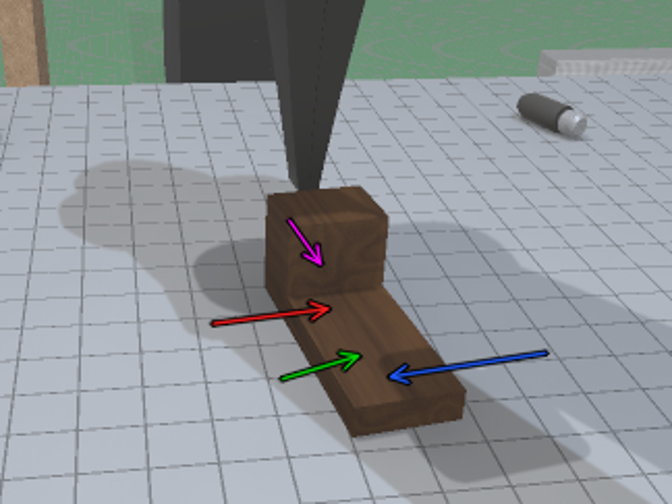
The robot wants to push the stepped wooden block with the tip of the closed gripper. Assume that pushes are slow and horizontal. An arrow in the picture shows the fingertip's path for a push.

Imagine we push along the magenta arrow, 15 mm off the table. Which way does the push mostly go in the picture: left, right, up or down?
down

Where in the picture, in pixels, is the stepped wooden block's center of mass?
(341, 292)

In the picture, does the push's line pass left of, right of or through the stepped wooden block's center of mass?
Through it

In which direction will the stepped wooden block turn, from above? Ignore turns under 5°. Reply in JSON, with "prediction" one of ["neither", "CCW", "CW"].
{"prediction": "neither"}
